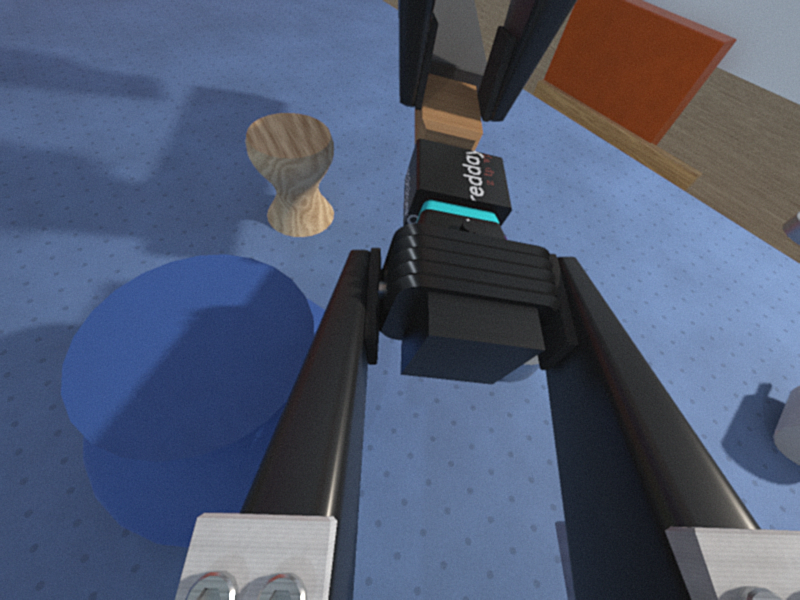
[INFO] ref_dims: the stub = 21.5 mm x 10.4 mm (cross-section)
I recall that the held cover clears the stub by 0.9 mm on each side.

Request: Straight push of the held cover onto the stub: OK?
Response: Yes. It's lined up and straight, so push it straight on.
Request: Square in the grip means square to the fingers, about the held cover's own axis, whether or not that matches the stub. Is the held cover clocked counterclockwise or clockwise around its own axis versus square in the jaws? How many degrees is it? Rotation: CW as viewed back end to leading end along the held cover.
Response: 12° clockwise
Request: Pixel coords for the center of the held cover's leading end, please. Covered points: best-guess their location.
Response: (452, 169)
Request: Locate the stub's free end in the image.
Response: (448, 143)
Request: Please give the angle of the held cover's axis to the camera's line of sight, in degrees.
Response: 39
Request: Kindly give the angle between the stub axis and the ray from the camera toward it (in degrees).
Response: 35
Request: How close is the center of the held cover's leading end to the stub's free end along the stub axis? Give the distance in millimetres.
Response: 14.3 mm
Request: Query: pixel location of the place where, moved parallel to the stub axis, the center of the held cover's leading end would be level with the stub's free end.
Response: (449, 141)
